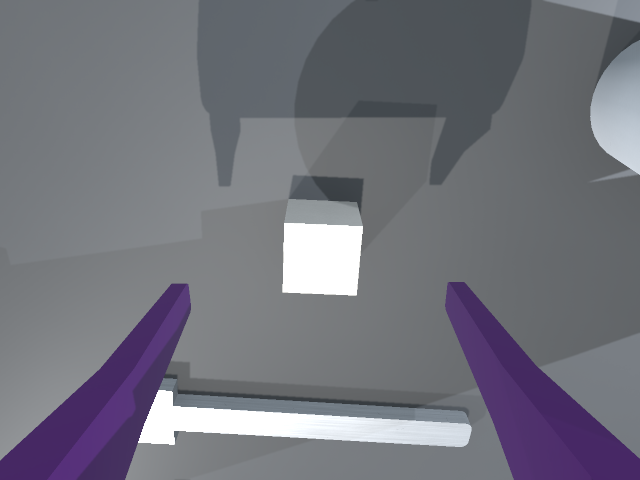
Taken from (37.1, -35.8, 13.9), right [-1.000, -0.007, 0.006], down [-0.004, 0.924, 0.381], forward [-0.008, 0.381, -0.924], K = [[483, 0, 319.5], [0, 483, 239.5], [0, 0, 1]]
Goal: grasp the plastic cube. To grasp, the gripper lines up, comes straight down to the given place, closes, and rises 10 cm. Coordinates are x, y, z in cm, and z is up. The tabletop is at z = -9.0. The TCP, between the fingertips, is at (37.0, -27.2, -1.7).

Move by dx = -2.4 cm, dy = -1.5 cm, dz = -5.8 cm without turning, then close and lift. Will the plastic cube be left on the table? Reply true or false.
true

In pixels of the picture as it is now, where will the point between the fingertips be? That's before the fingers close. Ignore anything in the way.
(370, 206)

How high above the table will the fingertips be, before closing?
1.5 cm
